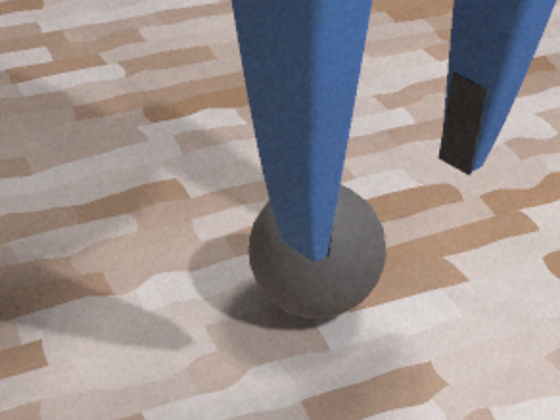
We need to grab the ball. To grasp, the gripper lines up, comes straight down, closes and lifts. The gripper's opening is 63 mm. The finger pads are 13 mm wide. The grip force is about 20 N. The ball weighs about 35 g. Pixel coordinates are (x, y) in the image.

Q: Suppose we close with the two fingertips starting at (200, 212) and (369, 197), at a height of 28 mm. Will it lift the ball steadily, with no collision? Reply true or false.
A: false
